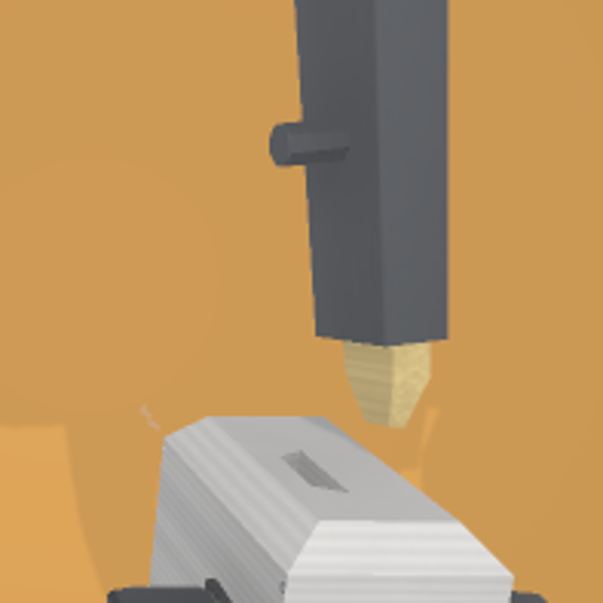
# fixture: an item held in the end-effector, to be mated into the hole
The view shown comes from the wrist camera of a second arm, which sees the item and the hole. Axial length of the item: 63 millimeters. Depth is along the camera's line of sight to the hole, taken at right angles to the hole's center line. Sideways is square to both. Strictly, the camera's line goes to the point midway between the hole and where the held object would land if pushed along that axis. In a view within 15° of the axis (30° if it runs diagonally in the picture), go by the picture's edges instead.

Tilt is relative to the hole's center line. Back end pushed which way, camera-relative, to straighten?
Toward the camera.
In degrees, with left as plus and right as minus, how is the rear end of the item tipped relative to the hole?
+9°
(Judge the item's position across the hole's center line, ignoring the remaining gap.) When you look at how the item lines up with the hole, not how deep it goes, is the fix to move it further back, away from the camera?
No
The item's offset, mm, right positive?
4 mm
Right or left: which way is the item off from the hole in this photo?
It's off to the right.
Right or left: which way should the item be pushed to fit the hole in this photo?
It should be pushed to the left.
